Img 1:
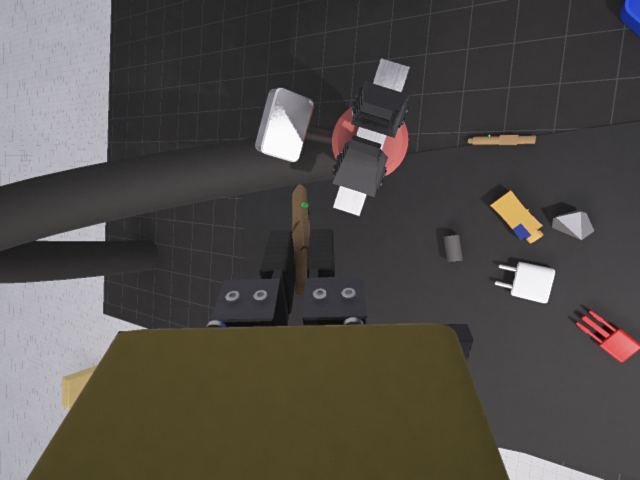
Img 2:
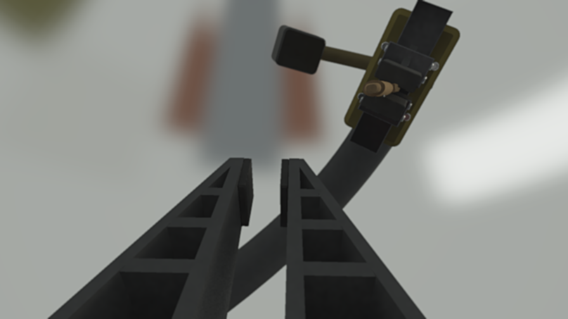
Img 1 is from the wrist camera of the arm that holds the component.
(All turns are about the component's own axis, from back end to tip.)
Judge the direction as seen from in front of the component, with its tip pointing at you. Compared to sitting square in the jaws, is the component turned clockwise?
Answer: No
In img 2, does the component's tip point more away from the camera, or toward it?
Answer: Toward
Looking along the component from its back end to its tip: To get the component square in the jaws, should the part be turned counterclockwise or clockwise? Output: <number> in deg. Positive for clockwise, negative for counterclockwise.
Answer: -31
